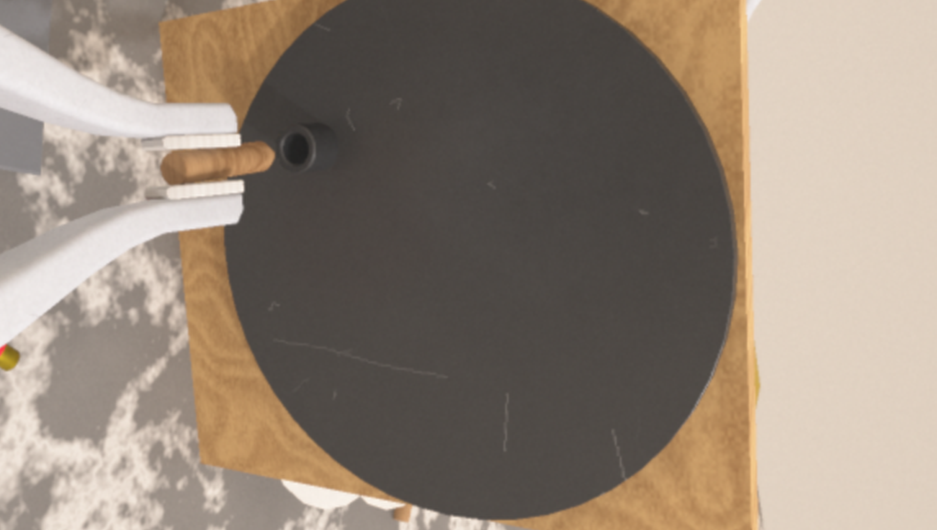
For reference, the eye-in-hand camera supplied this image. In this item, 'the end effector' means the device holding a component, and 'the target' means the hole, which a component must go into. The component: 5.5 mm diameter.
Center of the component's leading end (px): [270, 154]
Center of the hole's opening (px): [294, 149]
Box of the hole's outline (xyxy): [281, 133, 307, 164]
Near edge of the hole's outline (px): [307, 147]
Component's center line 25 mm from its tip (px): [184, 167]
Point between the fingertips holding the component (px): [230, 163]
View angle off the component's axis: 35°
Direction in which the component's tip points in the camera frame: [0.55, -0.17, 0.82]
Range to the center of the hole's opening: 17.9 cm
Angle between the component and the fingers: 8°
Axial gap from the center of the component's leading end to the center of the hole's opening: 10.5 mm
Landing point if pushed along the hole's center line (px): [302, 151]
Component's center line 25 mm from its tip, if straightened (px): [179, 163]
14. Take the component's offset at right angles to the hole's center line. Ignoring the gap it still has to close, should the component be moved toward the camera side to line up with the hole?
No
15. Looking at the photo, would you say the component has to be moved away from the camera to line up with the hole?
Yes
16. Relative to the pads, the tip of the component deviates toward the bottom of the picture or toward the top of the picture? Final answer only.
Up
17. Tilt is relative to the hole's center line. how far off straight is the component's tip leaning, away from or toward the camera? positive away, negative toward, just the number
+3°
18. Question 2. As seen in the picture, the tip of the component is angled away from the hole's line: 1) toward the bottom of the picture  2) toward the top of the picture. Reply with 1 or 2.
2
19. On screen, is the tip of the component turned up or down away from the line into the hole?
up
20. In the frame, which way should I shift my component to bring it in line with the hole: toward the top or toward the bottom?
top
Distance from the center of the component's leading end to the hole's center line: 2.0 mm
